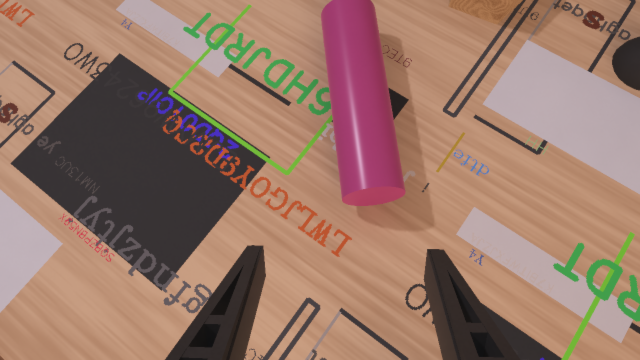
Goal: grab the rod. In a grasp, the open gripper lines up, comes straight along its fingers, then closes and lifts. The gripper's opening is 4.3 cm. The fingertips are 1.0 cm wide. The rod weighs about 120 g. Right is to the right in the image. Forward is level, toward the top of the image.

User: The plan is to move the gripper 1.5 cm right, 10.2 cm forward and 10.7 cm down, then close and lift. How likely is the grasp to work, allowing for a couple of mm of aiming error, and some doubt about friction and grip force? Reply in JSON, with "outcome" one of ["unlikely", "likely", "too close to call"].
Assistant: {"outcome": "unlikely"}

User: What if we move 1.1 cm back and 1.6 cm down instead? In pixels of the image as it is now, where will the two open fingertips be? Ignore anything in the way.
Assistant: (272, 304) and (418, 309)

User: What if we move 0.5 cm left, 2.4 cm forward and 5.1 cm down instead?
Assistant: (276, 219) and (385, 221)

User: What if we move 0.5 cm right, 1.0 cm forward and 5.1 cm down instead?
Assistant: (299, 254) and (412, 257)
